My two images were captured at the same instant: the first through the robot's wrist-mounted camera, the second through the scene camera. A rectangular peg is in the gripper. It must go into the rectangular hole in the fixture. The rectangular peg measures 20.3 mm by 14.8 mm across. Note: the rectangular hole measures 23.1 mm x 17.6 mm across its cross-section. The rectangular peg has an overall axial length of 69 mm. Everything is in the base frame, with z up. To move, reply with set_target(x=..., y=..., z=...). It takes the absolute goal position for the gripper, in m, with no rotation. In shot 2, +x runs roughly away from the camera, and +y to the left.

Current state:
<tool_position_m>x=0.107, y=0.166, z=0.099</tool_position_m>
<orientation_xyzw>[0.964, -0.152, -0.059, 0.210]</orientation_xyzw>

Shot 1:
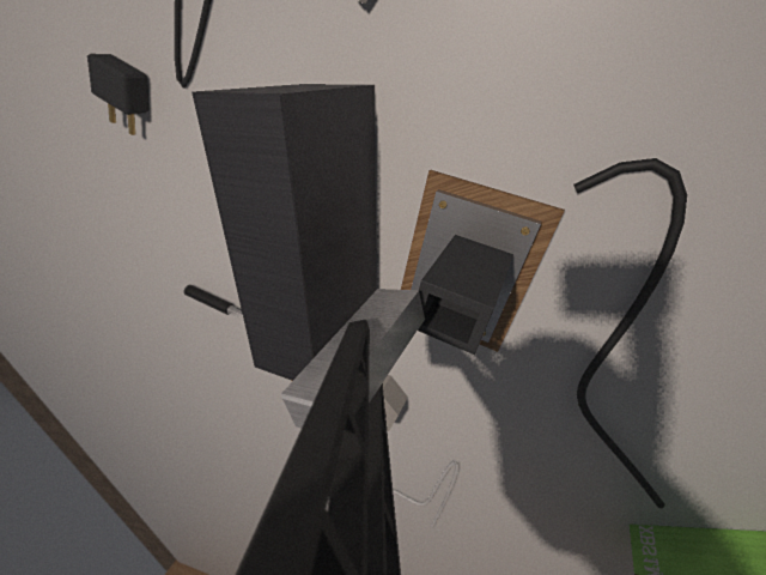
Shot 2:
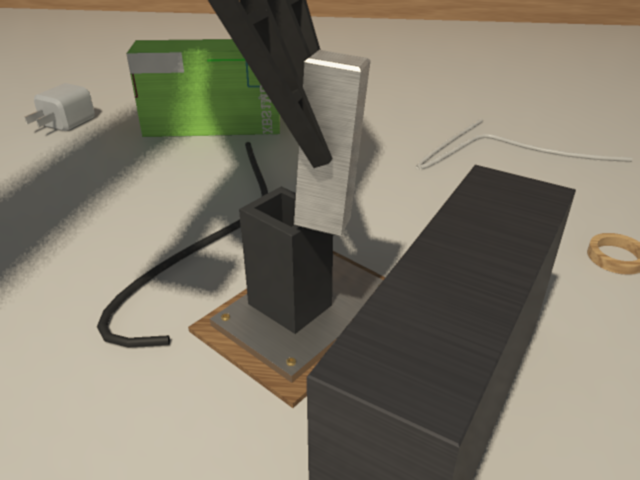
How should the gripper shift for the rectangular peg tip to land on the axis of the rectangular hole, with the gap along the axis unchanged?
set_target(x=0.121, y=0.182, z=0.099)
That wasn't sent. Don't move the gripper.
set_target(x=0.107, y=0.166, z=0.099)
